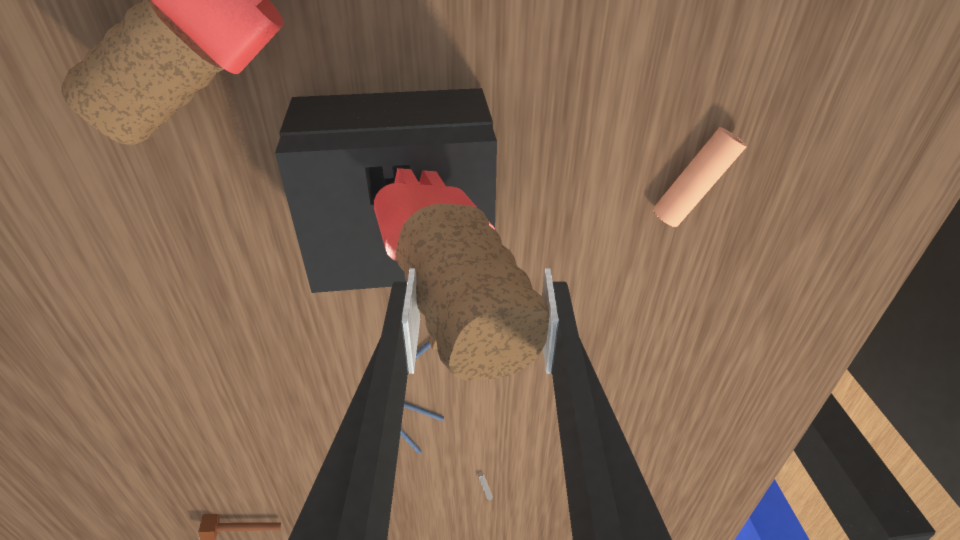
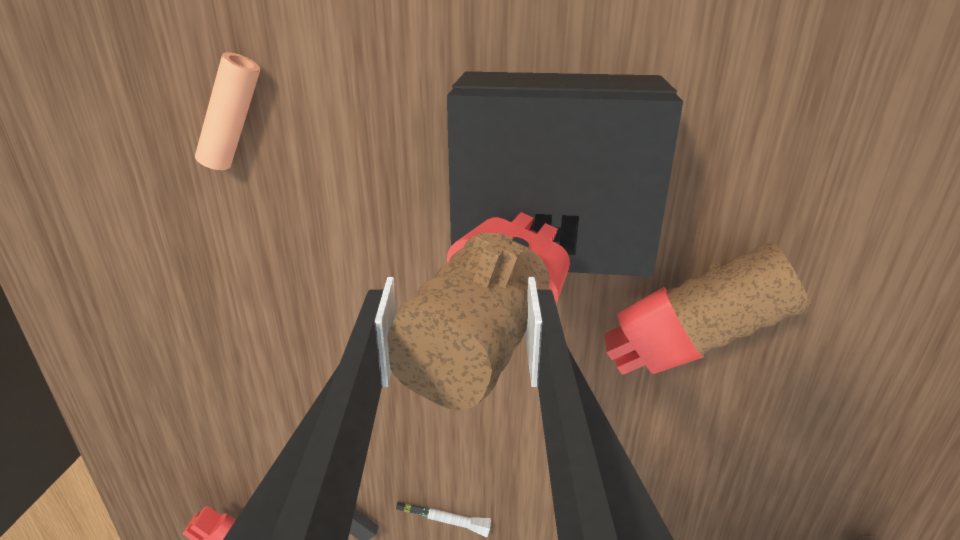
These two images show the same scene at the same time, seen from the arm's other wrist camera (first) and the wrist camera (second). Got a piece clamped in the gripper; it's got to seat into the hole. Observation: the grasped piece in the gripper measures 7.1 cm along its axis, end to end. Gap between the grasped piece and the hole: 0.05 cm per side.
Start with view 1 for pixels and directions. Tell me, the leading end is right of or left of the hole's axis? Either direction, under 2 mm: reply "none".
Right
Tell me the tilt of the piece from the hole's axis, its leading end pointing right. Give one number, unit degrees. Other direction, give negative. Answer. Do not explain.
-15
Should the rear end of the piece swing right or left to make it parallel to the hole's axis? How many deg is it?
Left, 15°
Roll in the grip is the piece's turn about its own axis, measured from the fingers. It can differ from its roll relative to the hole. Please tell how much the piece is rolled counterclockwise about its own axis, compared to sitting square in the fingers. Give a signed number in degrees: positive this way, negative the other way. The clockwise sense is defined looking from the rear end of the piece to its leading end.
-17
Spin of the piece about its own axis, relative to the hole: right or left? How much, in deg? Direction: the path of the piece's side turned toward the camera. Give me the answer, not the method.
Right, 17°
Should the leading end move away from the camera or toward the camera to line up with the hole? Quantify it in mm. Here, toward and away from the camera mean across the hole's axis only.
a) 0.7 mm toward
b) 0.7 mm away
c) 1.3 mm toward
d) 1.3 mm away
b
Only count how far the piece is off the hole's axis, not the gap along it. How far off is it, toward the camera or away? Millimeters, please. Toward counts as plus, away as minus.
+0.7 mm
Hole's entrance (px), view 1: [389, 185]
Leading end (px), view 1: [412, 186]
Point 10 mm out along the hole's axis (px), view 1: [389, 202]
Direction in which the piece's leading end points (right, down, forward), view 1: [-0.37, -0.61, 0.70]
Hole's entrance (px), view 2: [555, 234]
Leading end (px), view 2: [533, 236]
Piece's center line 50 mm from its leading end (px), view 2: [473, 314]
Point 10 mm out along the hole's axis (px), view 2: [555, 248]
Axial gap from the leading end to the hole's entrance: 2.0 mm
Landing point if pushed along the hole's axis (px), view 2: [533, 234]
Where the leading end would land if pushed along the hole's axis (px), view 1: [412, 183]
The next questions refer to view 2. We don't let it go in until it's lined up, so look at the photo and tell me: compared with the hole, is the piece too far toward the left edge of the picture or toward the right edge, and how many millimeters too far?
Toward the left edge, 7.1 mm
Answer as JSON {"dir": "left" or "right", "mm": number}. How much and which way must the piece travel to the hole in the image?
{"dir": "right", "mm": 7.1}
